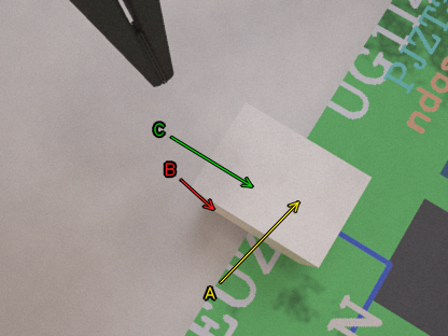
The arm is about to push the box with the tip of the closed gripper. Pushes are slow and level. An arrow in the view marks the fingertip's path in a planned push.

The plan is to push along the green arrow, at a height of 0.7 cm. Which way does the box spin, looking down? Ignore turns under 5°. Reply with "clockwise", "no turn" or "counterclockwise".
no turn
